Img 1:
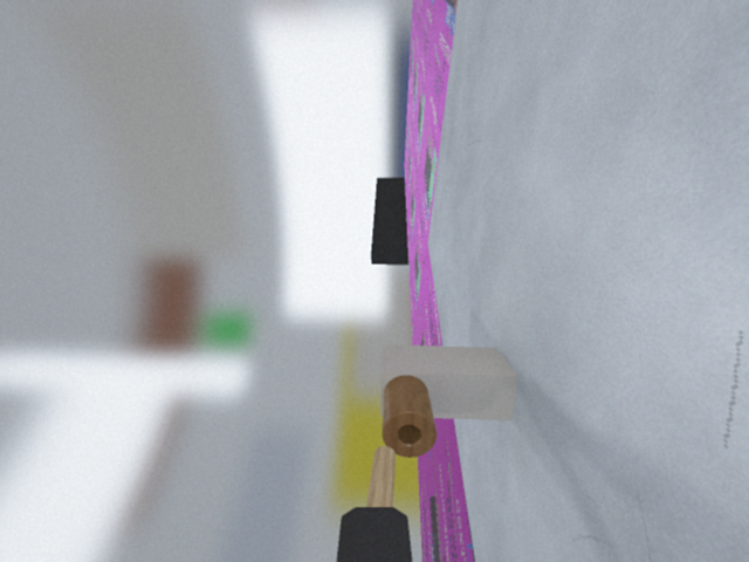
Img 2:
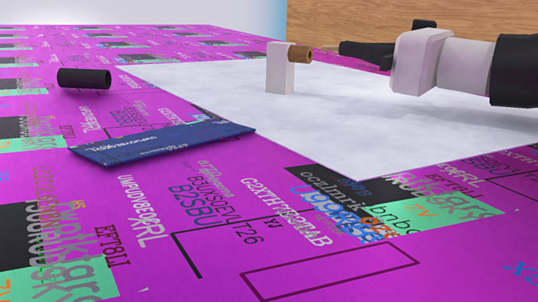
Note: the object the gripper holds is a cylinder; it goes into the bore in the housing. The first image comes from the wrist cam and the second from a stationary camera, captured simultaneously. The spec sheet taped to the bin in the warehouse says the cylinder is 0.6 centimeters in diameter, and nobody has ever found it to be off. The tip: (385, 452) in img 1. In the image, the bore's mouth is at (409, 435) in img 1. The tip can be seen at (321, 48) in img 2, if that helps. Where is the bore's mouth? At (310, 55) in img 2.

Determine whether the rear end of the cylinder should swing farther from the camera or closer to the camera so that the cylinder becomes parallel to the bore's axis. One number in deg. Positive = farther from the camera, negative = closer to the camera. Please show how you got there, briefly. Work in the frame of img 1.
If it were straight, the cylinder would be seen about 45° from end-on
It's seen about 44° from end-on
Its rear end leans 45 - 44 = 1° closer to the camera, so its tip points farther from the camera
So: 1
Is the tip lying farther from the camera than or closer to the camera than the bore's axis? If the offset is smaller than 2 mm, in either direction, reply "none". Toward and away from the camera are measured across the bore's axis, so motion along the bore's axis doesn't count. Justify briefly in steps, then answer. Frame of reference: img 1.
Img 1: tip at (385, 452), bore at (409, 435)
Img 2: tip at (321, 48), bore at (310, 55)
Let g be the gap along the axis, d the offset away from img 1's camera, and s the offset to the right in img 1
s ≈ -7.4 mm
In img 1 it looks 4.0 mm out along the axis: 0.67 g + 0.74 d + 0.04 s = 4.0
In img 2 it looks 10.1 mm out along the axis: 0.92 g - 0.39 d + 0.07 s = 10.1
Solving: g = 10.1 mm, d = -3.4 mm
So: closer
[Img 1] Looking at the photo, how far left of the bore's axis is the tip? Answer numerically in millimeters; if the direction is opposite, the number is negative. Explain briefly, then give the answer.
Tip at (385, 452), bore at (409, 435)
Gap along the axis ≈ 10.1 mm
Pushed straight in, it lands at (385, 426)
Its miss has a component of 23.3 px left
Scale that way ≈ 3.16 px/mm
Offset = 23.3 / 3.16 = 7.4 mm
So: 7.4
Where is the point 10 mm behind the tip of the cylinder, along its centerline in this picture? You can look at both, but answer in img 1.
(381, 485)
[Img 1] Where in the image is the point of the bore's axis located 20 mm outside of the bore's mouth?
(414, 496)
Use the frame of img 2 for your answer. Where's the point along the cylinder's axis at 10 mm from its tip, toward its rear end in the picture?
(330, 48)
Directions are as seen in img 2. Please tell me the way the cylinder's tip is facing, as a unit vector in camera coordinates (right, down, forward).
[-0.89, -0.11, 0.44]
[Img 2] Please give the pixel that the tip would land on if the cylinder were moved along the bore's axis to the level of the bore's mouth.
(311, 47)
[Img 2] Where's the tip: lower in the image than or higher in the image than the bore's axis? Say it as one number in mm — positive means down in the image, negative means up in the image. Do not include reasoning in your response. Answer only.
-7.8
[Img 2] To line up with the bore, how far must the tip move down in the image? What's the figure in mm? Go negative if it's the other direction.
7.8
